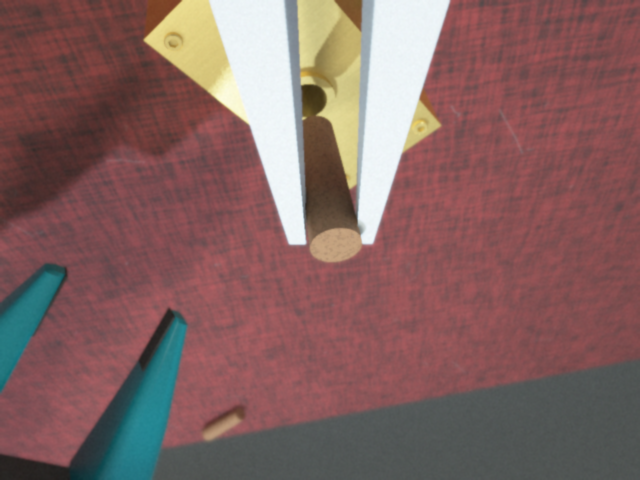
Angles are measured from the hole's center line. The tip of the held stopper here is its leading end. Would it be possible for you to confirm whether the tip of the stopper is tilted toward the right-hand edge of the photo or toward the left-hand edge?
It is tilted toward the right-hand edge.
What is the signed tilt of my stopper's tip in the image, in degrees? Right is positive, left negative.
2°
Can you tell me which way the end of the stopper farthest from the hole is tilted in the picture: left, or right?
Left
